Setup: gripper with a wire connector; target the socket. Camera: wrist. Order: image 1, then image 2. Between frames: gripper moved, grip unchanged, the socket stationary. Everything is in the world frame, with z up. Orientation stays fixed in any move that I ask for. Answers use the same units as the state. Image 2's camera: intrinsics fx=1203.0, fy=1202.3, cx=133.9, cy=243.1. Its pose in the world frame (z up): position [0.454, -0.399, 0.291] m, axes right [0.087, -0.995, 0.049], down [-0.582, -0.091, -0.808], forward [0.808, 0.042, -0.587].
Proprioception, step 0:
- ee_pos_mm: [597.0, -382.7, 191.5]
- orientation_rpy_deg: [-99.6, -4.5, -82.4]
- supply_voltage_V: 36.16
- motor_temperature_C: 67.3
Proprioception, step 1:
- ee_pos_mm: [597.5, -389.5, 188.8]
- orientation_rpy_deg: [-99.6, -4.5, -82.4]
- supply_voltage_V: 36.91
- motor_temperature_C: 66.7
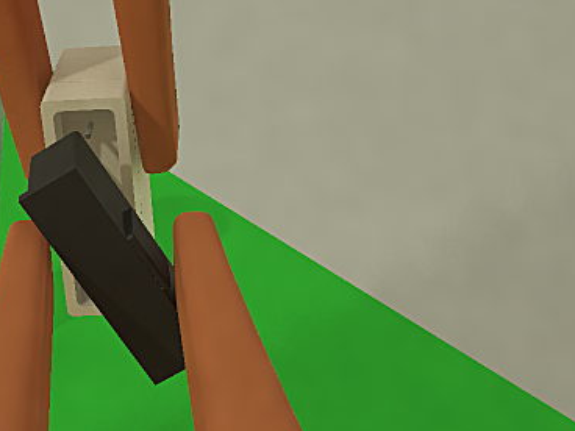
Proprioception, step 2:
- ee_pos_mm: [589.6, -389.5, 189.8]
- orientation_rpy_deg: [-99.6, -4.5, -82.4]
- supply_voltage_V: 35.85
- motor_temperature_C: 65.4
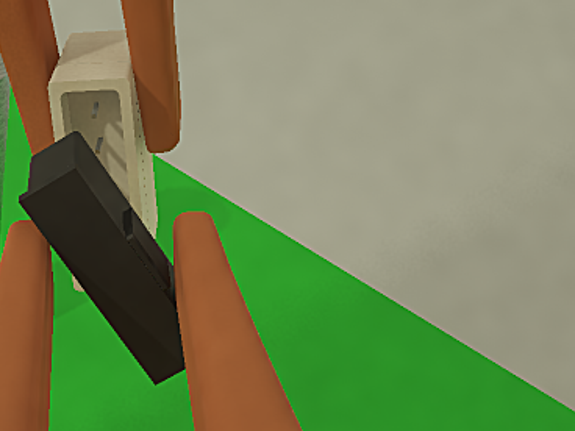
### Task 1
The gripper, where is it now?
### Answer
[589.6, -389.5, 189.8]

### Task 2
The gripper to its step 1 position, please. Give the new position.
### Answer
[597.5, -389.5, 188.8]

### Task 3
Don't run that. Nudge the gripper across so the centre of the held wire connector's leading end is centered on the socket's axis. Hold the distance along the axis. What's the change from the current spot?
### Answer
[-0.1, 3.6, -0.7]
